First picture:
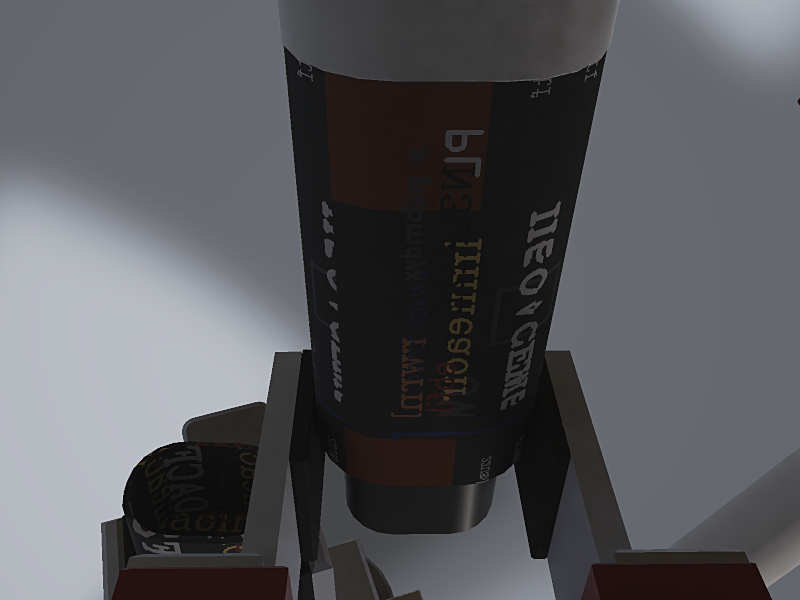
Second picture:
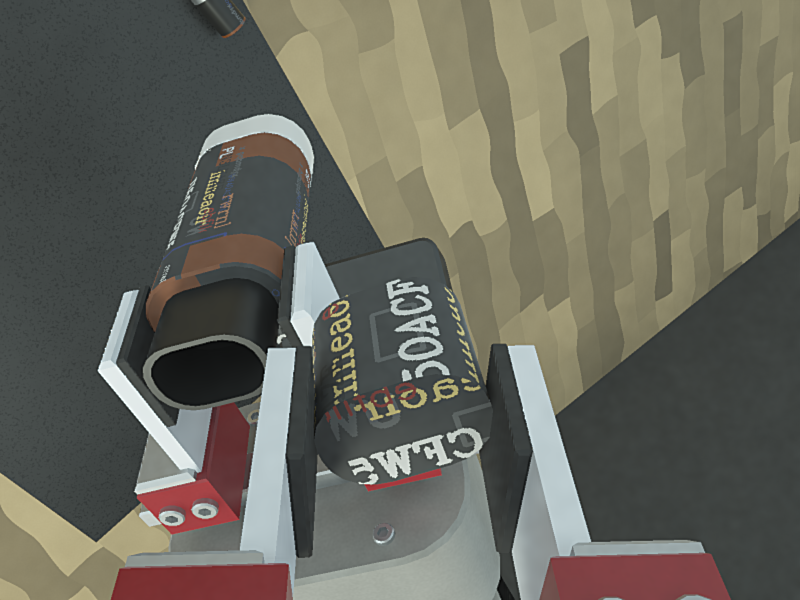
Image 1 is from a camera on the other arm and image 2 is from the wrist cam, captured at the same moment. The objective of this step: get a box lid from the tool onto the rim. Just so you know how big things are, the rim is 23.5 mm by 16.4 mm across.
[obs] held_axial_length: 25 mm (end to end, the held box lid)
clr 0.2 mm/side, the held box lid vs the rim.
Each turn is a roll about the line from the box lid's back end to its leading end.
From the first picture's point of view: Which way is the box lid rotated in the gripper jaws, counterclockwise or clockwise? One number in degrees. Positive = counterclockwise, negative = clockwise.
-18
